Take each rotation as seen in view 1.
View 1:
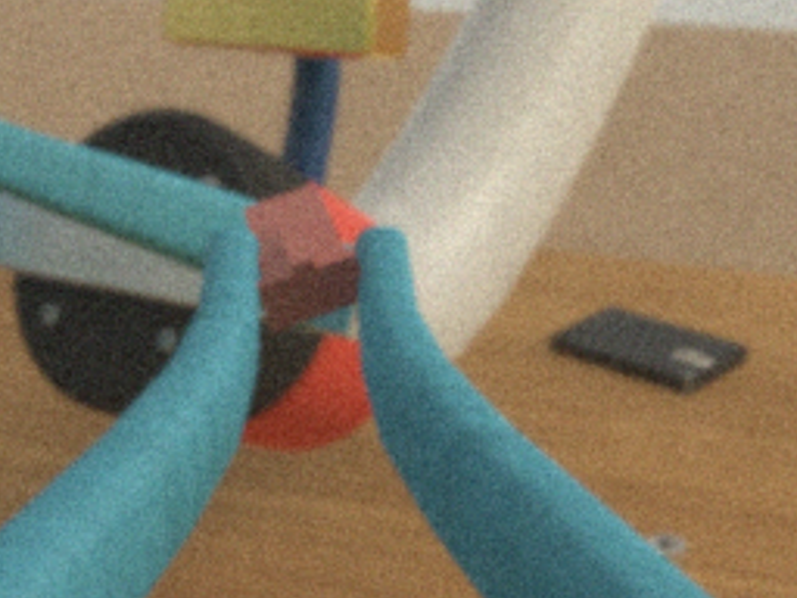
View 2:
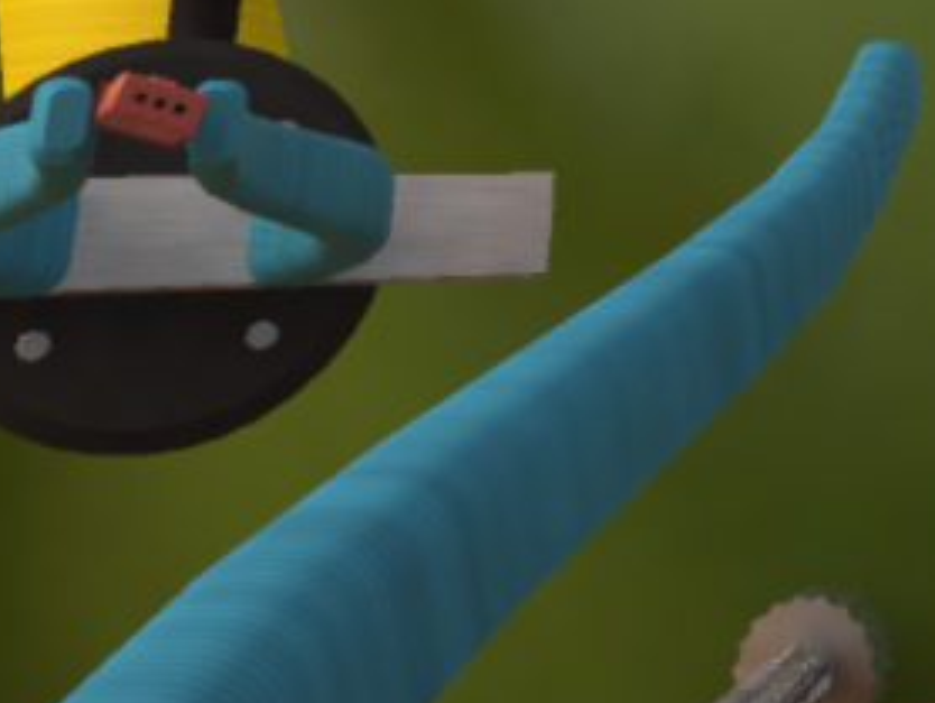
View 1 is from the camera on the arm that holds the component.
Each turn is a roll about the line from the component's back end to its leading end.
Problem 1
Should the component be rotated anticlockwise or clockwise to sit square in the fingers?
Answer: Clockwise
